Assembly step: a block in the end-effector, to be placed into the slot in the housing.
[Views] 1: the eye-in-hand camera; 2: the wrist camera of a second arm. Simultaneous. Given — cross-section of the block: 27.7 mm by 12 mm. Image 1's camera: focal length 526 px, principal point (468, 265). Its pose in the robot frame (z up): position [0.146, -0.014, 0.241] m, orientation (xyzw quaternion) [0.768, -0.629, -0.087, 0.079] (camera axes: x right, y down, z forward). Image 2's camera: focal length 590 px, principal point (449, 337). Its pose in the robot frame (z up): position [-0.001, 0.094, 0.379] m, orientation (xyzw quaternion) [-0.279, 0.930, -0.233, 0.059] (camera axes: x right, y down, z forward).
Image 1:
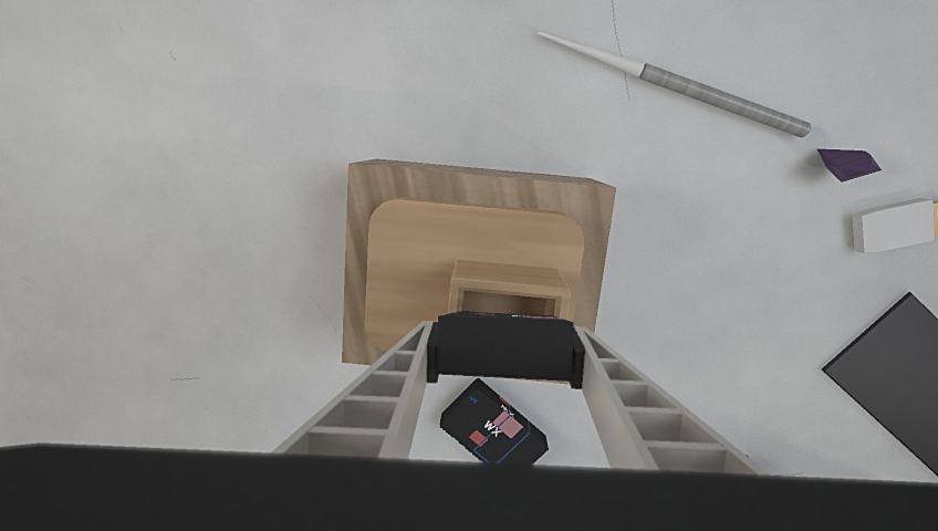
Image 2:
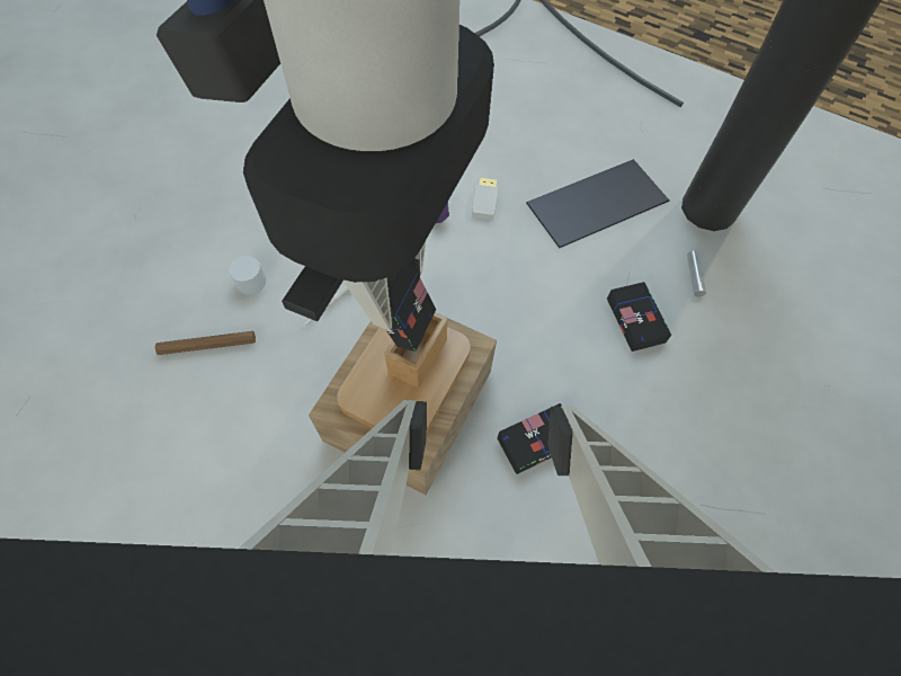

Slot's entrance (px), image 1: (507, 316)
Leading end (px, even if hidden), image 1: (504, 333)
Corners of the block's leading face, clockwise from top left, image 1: (460, 314), (549, 318), (548, 353), (459, 349)
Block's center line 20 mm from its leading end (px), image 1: (504, 338)
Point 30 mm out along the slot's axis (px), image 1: (511, 354)
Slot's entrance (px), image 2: (416, 335)
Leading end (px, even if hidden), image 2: (417, 328)
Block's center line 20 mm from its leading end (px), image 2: (405, 308)
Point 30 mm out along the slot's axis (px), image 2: (414, 308)
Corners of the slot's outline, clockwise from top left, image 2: (418, 311), (438, 320), (414, 361), (393, 351)
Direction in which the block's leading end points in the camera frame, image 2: [0.27, 0.52, 0.81]
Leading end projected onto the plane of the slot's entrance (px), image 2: (417, 338)
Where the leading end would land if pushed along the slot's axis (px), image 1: (503, 320)
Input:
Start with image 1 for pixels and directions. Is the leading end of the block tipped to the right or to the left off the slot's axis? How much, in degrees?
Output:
0.1° right
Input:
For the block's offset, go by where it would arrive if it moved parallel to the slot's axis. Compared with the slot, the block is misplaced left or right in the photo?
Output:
Left
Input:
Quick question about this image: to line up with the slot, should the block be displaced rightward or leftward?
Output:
It should be displaced rightward.
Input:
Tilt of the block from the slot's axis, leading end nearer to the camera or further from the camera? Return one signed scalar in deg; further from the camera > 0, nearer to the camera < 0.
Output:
17.2
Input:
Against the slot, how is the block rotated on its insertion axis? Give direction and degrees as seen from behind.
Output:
Anticlockwise 3.4°
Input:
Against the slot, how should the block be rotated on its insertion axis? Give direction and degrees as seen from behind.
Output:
Clockwise 3.4°
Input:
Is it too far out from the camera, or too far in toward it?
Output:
Too far out from the camera, 1 mm.
